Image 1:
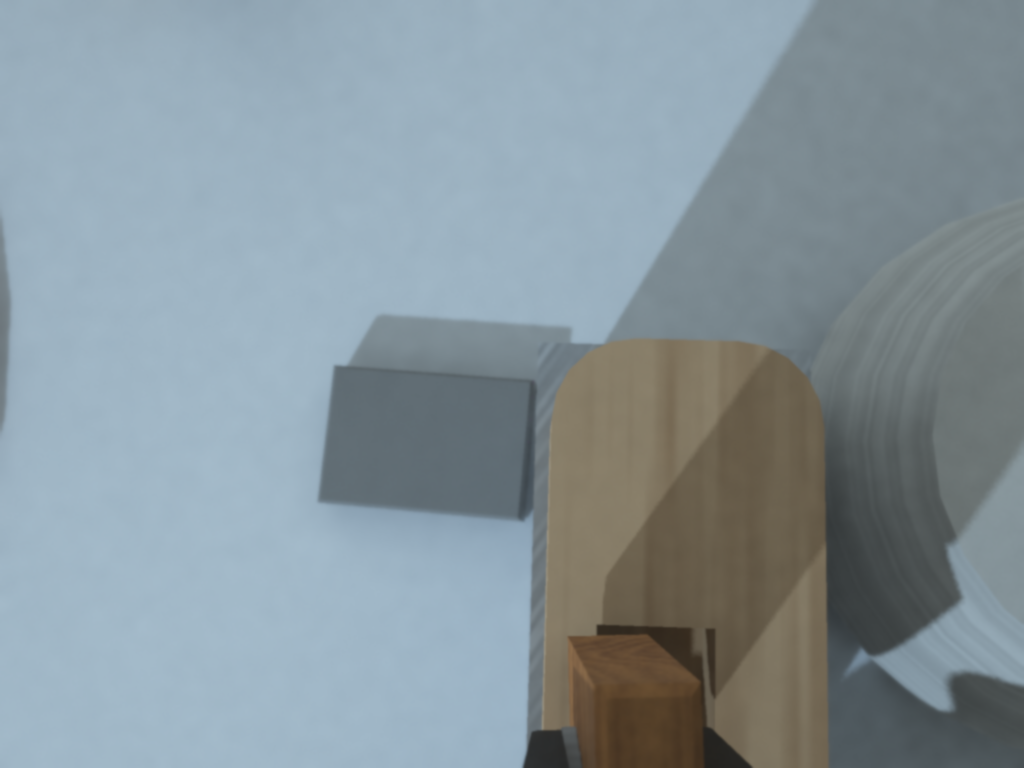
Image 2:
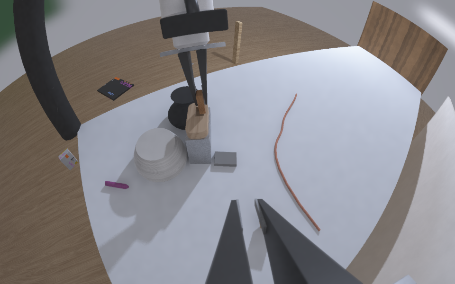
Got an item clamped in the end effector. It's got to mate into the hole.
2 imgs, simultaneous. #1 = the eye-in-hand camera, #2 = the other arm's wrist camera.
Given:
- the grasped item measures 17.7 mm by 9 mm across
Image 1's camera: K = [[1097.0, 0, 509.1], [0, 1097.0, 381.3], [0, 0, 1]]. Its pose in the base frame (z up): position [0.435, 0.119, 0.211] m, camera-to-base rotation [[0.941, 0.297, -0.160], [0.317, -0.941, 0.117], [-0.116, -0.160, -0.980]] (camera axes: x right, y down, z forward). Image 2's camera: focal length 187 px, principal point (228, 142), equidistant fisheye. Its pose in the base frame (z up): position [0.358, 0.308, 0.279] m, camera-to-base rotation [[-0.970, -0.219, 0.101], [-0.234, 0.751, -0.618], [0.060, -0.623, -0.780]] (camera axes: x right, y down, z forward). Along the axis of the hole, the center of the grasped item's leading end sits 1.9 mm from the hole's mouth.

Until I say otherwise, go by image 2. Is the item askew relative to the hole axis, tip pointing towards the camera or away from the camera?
towards

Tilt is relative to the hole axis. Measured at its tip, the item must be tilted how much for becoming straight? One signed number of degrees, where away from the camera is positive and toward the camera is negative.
+3.3°

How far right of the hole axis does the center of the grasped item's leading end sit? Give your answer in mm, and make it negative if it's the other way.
5.1

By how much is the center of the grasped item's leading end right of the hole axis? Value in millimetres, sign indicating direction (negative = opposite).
5.1

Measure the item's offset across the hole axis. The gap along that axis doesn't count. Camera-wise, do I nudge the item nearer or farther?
farther

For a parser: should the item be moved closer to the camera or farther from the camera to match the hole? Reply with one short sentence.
It should be moved farther from the camera.

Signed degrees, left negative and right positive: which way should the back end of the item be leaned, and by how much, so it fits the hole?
+1.6°

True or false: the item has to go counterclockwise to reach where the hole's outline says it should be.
False.

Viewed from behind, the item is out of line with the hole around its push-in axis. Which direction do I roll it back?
Clockwise
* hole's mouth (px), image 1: (654, 726)
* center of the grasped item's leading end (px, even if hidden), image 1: (608, 714)
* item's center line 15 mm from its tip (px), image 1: (624, 743)
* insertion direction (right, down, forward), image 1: [0.02, 0.16, 0.99]
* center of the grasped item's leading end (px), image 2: (202, 110)
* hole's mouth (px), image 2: (199, 111)
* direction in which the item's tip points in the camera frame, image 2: [0.08, 0.66, 0.75]
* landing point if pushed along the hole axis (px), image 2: (202, 111)
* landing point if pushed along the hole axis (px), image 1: (607, 711)

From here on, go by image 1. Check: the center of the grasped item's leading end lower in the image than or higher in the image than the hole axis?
higher

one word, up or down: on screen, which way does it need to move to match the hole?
down
